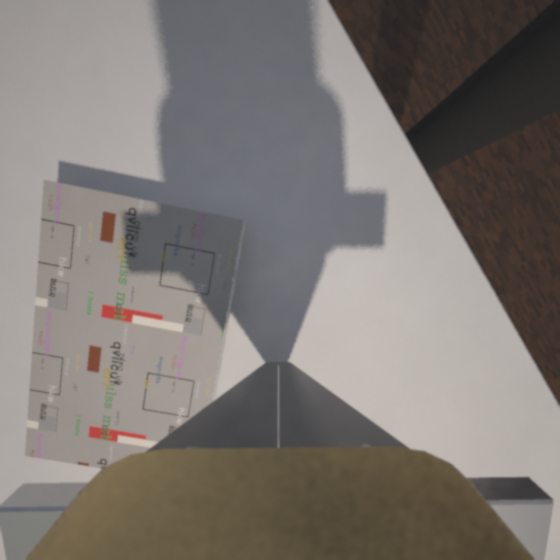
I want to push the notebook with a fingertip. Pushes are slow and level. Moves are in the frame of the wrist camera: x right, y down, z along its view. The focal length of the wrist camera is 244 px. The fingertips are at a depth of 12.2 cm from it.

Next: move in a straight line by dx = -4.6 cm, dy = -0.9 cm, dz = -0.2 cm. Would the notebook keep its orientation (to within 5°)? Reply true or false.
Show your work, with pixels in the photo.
The push goes from [278, 371] to [184, 354].
In the photo, it goes mostly left.
The center of mass is at [134, 340].
The push's line passes through the center of mass.
Pushing left, through the center of mass, slides it with almost no turn.
Answer: true

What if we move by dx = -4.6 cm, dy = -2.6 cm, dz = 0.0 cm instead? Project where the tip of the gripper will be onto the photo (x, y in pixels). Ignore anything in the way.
[186, 319]
